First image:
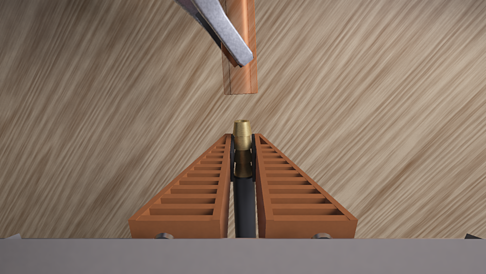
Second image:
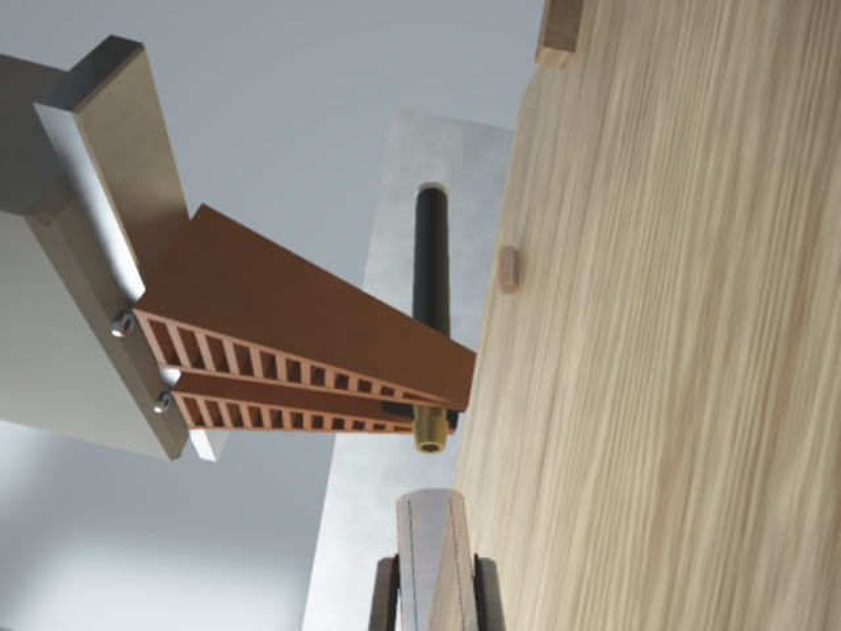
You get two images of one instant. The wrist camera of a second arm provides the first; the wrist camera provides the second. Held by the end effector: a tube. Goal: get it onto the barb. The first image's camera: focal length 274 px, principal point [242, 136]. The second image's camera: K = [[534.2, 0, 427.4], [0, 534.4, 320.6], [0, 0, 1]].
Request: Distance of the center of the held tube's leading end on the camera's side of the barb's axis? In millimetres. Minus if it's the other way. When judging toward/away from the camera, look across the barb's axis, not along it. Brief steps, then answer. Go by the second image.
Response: The second image: leading end at [429, 500], barb at [430, 448]
The first image: leading end at [240, 94], barb at [241, 121]
Let g be the gap along the axis, d the offset away from the second image's camera, and s the offset to the right in the second image
s ≈ 0.0 mm
In the second image it looks 10.5 mm out along the axis: 0.91 g + 0.41 d = 10.5
In the first image it looks 0.0 mm across the axis (right is positive): 0.99 d - 0.16 s = 0.0
Solving: g = 11.5 mm, d = 0.0 mm
Final answer: 0.0
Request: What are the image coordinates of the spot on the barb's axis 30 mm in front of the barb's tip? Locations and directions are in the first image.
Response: [239, 47]
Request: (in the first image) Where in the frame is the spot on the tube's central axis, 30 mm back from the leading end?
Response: [237, 17]
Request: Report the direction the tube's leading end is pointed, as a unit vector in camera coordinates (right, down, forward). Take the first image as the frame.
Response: [0.05, 0.98, 0.18]
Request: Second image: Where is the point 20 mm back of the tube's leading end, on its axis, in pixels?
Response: [438, 607]
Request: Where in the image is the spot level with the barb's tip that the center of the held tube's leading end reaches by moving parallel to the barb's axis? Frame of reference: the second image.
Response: [430, 448]
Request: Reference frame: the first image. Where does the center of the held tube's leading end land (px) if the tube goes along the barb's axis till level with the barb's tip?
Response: [241, 121]
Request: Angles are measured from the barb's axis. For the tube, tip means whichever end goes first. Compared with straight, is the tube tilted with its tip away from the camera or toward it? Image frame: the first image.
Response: It's tilted with its tip toward the camera.
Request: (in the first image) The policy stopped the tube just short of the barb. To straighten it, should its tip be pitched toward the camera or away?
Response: Its tip should be pitched away from the camera.
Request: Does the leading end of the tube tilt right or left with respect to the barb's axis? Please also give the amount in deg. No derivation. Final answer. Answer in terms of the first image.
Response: right, 1°
